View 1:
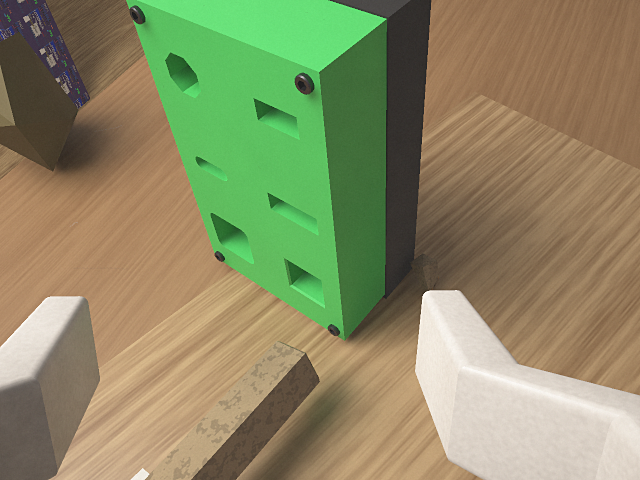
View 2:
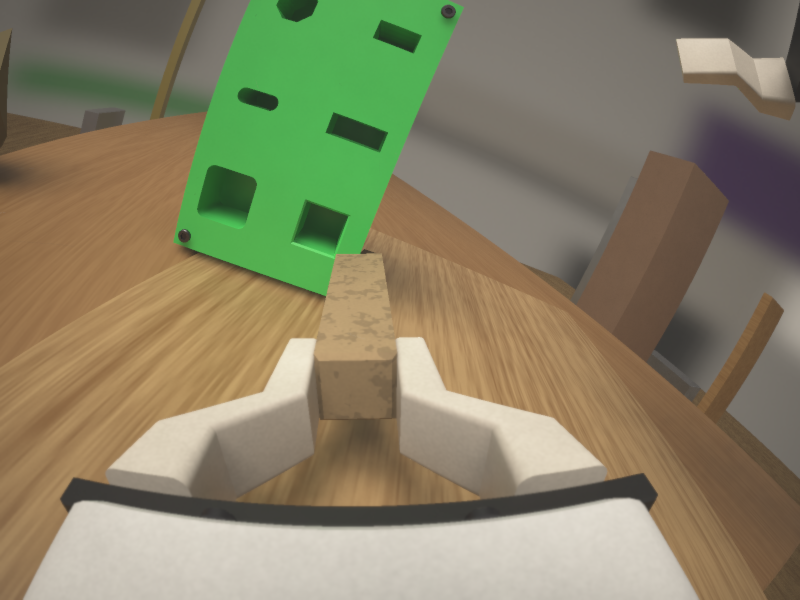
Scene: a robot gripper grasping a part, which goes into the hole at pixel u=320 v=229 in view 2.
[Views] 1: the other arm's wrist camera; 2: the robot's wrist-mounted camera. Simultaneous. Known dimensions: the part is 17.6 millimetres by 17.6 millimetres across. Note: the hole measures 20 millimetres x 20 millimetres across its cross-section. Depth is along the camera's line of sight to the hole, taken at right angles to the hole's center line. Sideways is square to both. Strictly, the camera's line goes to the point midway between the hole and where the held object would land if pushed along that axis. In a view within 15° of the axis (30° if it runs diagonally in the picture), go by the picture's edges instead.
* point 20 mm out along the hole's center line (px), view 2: [314, 240]

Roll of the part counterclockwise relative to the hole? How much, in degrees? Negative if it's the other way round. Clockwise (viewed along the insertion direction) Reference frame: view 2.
21
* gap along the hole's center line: 29.3 mm

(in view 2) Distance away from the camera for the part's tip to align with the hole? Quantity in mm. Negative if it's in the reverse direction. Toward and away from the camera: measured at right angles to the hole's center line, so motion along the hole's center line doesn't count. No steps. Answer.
-6.6
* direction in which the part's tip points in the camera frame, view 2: [-0.08, -0.37, 0.93]
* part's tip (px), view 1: [299, 359]
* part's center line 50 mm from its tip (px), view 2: [357, 329]
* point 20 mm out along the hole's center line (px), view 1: [275, 313]
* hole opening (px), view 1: [304, 283]
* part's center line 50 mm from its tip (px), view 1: [214, 453]
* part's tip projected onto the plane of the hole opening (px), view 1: [342, 311]

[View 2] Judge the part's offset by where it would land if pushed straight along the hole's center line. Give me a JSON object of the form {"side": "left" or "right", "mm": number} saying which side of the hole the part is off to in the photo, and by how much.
{"side": "right", "mm": 20.6}
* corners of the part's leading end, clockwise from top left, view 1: [280, 341], [305, 352], [318, 377], [294, 365]
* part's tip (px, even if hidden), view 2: [359, 274]
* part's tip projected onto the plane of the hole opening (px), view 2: [360, 253]

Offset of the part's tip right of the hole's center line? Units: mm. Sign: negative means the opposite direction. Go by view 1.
20.9

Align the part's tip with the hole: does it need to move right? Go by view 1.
no
